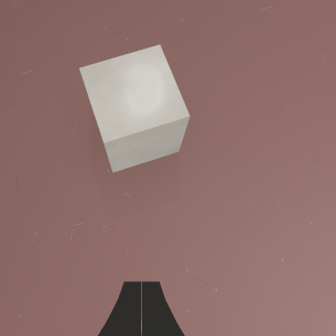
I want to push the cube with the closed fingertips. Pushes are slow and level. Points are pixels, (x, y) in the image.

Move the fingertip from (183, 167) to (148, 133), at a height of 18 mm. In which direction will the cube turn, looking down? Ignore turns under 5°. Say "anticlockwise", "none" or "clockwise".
none
